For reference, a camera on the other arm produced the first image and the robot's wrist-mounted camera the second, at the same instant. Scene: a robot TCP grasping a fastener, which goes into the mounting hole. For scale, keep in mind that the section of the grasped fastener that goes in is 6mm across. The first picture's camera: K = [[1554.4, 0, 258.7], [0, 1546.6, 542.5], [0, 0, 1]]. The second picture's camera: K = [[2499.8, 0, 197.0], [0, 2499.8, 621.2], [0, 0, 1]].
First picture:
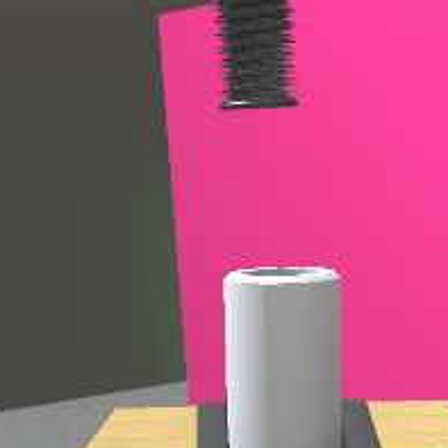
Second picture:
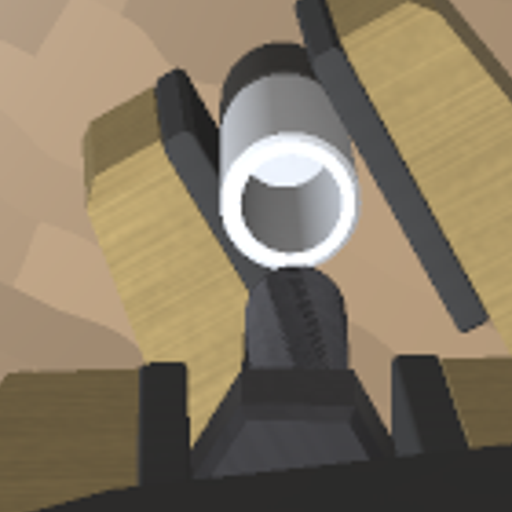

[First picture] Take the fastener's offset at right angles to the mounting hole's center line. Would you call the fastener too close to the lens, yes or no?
Yes

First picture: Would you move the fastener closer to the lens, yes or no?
No
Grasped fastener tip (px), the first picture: (258, 108)
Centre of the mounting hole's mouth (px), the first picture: (281, 272)
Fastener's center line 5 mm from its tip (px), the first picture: (255, 34)
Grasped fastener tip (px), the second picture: (295, 312)
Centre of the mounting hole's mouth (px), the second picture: (291, 204)
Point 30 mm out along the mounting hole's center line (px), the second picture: (306, 359)
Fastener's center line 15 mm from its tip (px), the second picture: (295, 401)
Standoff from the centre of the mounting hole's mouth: 11.8 mm
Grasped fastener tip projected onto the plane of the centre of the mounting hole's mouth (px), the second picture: (290, 254)
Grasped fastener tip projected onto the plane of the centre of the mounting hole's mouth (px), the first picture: (262, 276)
